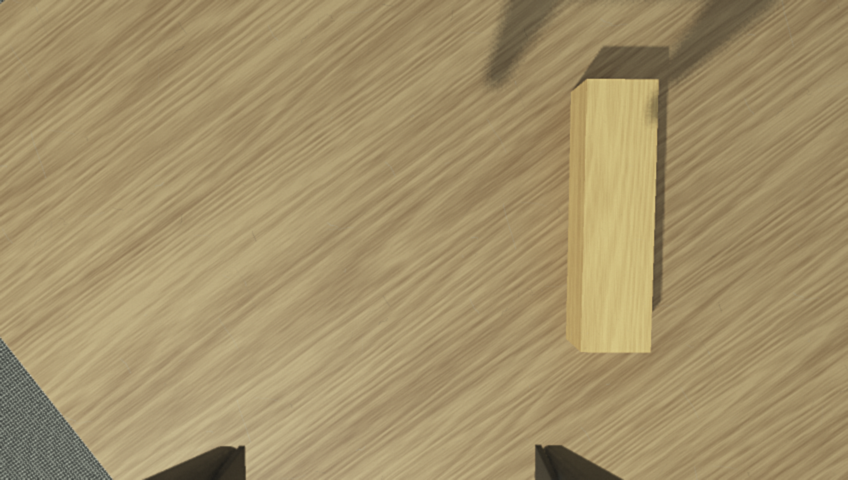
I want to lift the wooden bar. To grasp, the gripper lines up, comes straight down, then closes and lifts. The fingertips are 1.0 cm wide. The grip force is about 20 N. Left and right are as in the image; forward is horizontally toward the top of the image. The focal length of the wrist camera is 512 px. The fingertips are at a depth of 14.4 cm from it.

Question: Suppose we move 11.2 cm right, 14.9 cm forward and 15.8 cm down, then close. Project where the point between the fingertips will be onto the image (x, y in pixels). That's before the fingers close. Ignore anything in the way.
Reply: (604, 73)

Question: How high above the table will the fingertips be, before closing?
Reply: 1.1 cm

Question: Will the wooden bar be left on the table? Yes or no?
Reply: Yes

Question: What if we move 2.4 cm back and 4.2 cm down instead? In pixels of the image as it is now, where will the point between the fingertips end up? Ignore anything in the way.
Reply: (398, 469)

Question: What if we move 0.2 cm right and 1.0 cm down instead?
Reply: (399, 446)

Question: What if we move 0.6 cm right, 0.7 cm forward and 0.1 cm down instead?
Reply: (412, 436)

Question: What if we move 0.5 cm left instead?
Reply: (371, 461)

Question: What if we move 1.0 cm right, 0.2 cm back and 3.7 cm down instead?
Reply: (424, 417)

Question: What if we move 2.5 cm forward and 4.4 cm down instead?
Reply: (398, 337)

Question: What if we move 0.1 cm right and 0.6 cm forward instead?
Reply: (393, 442)
